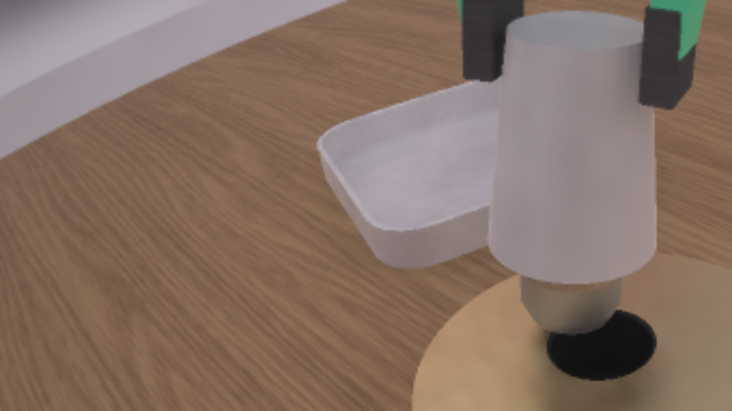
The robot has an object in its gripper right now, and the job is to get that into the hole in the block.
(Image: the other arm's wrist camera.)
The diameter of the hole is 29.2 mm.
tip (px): (570, 309)
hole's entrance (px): (601, 342)
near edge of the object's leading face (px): (572, 334)
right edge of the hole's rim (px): (652, 337)
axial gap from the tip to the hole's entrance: 4.3 mm
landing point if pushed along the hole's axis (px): (571, 321)
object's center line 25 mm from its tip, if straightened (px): (562, 237)

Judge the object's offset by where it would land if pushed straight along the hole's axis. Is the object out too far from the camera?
Yes

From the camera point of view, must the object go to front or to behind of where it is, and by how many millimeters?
To front, 10.9 mm

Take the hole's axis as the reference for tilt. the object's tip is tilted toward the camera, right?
yes

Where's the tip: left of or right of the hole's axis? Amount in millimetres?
7.8 mm left

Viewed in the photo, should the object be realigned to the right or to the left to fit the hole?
Right

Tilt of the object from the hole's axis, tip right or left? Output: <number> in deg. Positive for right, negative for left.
-6

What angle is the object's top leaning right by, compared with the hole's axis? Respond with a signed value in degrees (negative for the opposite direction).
6
